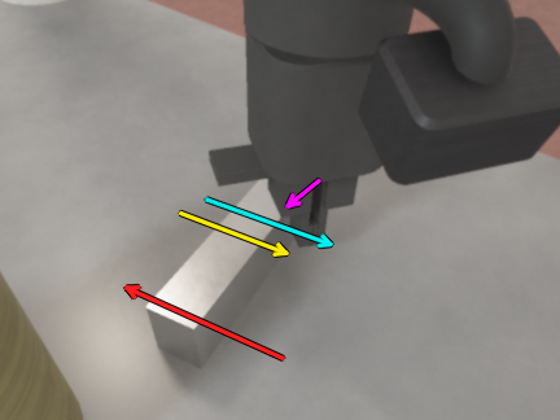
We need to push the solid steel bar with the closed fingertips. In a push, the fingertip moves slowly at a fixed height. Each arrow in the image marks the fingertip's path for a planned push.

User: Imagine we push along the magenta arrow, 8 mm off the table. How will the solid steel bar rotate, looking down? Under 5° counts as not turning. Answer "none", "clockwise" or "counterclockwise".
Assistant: none
